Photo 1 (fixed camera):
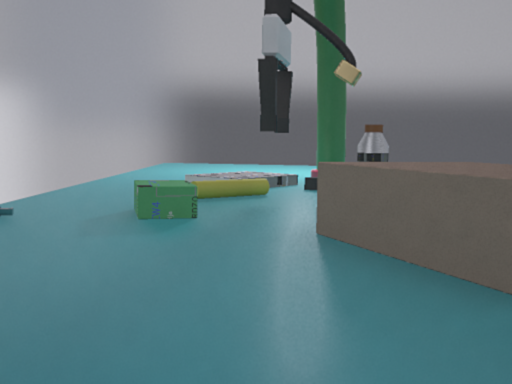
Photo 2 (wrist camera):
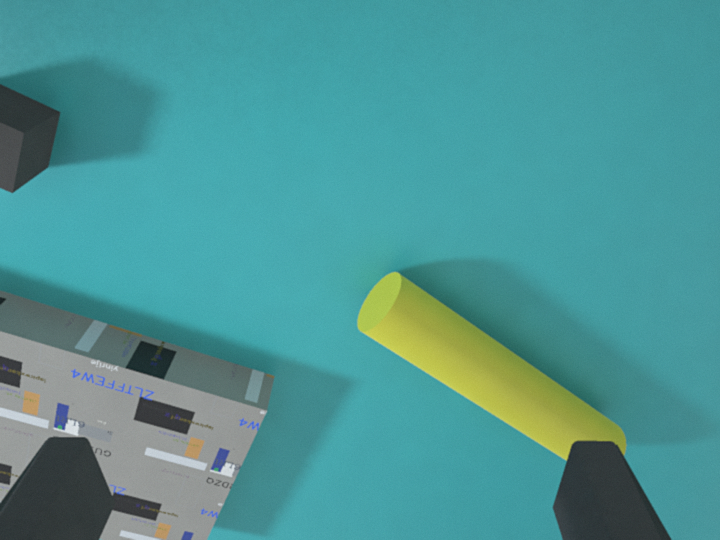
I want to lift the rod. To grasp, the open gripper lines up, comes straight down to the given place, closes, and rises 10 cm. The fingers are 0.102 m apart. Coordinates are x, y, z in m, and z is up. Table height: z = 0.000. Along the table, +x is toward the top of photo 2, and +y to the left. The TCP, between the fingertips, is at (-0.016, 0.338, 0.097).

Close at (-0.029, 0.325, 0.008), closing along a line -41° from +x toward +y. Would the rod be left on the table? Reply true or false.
false
